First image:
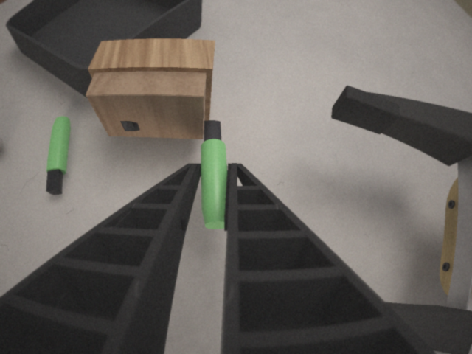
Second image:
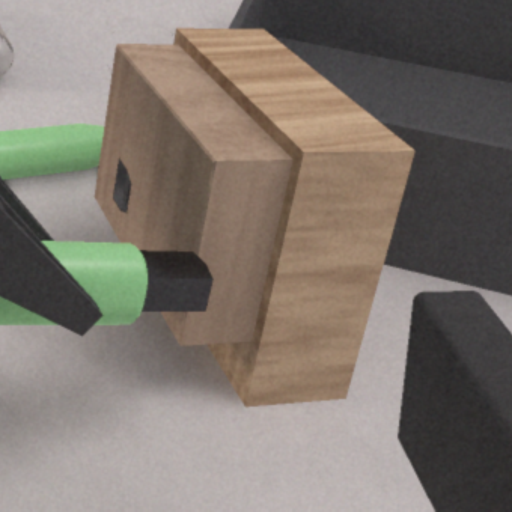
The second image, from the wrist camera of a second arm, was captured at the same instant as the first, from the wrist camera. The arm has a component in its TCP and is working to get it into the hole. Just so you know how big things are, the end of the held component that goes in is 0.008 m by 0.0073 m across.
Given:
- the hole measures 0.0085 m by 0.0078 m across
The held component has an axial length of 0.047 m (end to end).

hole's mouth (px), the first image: [130, 126]
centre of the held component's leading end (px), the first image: [212, 125]
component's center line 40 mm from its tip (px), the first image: [215, 208]
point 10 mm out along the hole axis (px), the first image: [126, 144]
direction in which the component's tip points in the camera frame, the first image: [-0.07, -0.88, 0.46]
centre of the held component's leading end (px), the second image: [199, 284]
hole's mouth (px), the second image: [122, 188]
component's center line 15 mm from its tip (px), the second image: [113, 283]
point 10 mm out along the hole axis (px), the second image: [73, 189]
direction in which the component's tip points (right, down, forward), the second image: [0.93, 0.07, 0.36]
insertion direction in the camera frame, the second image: [0.97, 0.00, 0.26]
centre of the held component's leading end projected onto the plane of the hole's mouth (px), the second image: [203, 284]
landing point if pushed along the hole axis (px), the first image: [212, 124]

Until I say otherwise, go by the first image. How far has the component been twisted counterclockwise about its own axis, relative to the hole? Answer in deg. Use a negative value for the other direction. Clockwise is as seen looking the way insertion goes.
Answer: +7

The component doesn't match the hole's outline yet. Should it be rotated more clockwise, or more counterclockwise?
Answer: It should be rotated more clockwise.

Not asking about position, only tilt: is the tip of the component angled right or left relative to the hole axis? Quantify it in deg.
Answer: left, 3°

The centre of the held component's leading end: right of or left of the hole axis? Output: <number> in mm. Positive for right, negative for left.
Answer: +38.5

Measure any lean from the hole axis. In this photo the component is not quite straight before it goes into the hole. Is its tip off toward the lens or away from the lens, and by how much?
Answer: Away from the lens, 7°

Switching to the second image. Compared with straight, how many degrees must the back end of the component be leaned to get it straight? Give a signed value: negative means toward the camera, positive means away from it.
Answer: +6°

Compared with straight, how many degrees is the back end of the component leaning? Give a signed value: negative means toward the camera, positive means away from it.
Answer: -6°

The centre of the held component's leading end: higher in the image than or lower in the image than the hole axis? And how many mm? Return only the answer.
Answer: lower, 17.1 mm

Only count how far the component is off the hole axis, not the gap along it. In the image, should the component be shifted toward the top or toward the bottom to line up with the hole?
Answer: Toward the top

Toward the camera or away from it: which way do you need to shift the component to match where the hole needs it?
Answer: Away
